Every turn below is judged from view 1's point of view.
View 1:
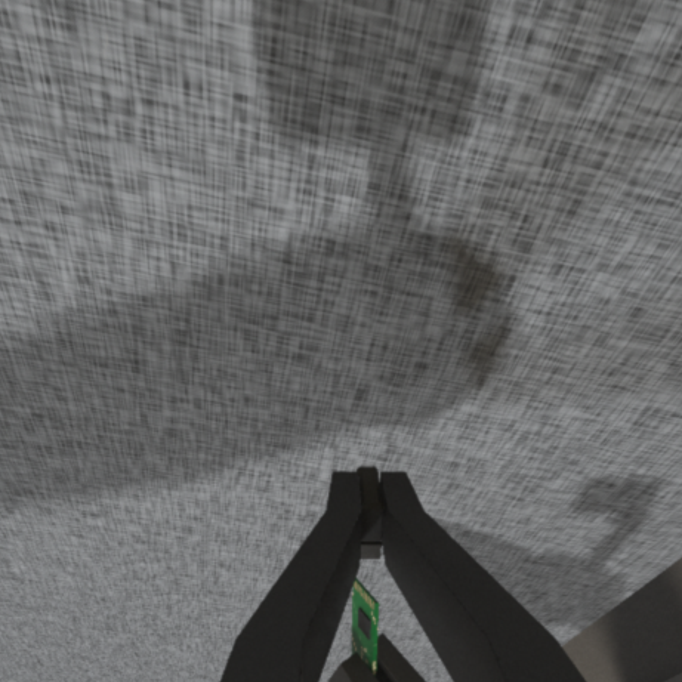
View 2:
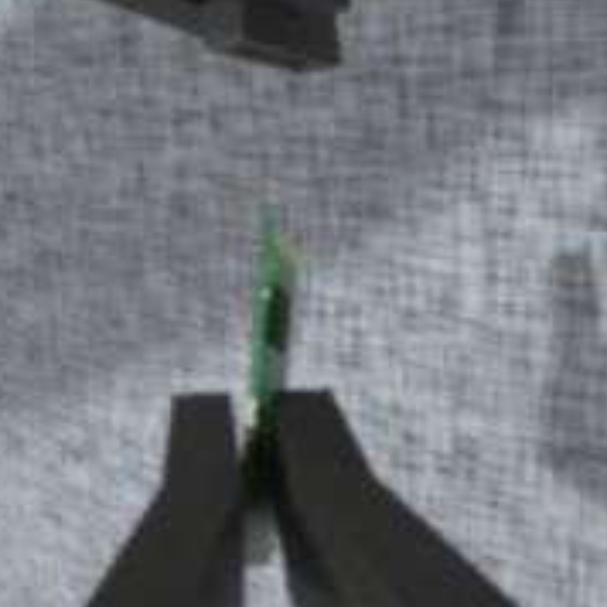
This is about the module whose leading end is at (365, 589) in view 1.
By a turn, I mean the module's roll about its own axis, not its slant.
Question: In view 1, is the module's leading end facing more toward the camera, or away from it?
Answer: toward
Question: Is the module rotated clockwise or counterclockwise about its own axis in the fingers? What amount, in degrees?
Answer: 17° clockwise
